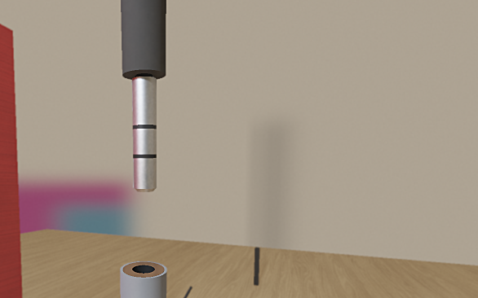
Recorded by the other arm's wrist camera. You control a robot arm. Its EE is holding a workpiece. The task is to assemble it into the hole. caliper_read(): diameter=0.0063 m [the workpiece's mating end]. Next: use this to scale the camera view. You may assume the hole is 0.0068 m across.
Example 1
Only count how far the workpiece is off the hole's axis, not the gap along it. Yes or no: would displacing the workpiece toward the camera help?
No

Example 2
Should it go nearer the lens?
No
